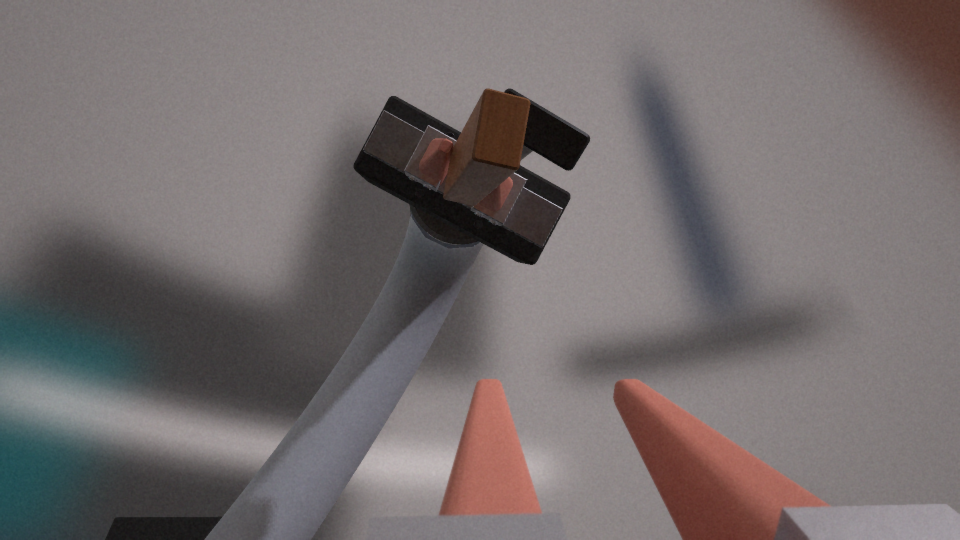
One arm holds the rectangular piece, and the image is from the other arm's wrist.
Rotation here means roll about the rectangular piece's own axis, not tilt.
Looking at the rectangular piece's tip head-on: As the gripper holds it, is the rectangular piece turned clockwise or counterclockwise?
Counterclockwise
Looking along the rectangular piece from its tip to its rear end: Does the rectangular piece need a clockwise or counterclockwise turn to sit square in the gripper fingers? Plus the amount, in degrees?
Clockwise, 17°
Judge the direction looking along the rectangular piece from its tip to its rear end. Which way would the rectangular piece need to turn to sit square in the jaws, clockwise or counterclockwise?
Clockwise
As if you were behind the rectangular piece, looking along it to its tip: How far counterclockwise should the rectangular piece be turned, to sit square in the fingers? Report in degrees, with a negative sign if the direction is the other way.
17
